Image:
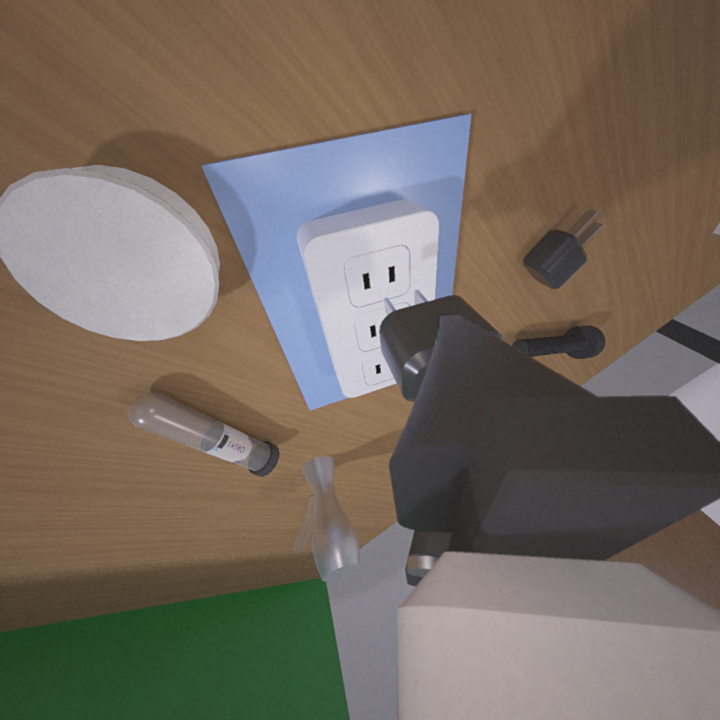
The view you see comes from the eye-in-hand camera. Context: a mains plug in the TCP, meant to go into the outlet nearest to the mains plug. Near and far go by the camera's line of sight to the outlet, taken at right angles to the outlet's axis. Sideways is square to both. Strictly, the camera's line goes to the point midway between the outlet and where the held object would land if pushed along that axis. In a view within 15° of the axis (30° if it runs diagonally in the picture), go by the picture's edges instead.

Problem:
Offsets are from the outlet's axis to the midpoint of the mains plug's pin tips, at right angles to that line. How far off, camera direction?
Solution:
1.1 mm too close to the camera.
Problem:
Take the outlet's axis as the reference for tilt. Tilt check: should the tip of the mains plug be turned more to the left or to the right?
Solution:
left
